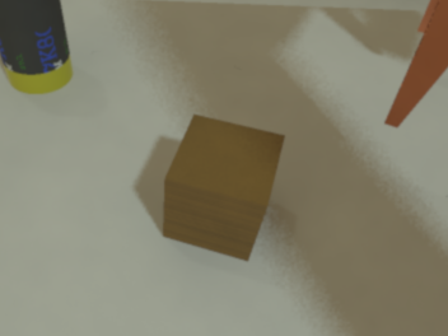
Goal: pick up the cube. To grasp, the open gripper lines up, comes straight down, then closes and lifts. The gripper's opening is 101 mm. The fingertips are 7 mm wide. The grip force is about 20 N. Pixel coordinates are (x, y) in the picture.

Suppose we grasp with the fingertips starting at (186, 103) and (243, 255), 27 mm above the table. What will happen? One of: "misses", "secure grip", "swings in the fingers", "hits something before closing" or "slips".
secure grip
